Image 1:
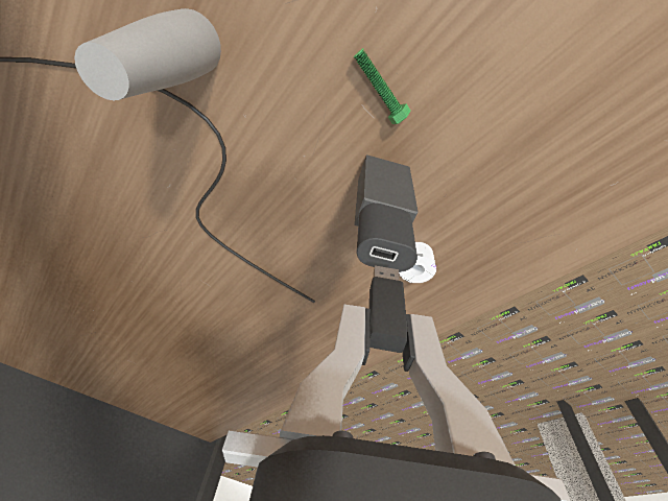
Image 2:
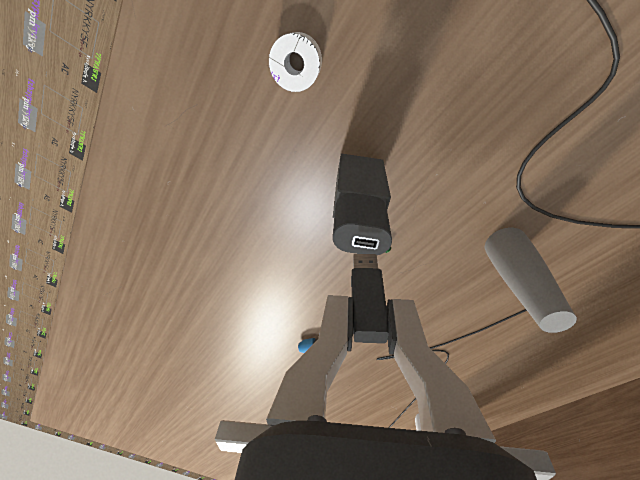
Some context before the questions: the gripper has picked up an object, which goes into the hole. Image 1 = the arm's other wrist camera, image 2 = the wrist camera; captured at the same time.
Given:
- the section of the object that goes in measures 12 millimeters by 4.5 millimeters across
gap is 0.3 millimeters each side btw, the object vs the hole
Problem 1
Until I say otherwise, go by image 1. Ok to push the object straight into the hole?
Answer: Not yet. Tilt the object's rear end 7° away from the camera, pivoting on its tip. Twist it 7° clockwise, as seen from its rear end. Move the object 0.7 mm left and 0.5 mm towards the camera. Then guide it straight in.
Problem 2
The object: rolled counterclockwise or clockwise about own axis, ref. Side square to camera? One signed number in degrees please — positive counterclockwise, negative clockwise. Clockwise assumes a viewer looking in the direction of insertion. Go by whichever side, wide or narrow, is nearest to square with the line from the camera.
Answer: -13
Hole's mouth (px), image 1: [383, 253]
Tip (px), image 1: [385, 270]
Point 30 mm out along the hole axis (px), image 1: [385, 295]
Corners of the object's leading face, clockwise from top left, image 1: [374, 265], [398, 269], [396, 276], [373, 272]
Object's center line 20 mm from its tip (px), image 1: [386, 297]
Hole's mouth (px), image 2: [365, 242]
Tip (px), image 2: [364, 256]
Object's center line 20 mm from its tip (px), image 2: [367, 287]
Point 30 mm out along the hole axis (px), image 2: [367, 280]
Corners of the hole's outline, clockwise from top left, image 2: [355, 237], [377, 240], [375, 248], [353, 244]
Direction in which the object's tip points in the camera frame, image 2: [0.05, -0.68, 0.73]
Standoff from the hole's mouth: 12.6 mm
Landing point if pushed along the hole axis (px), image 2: [364, 242]
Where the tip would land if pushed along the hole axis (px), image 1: [385, 254]
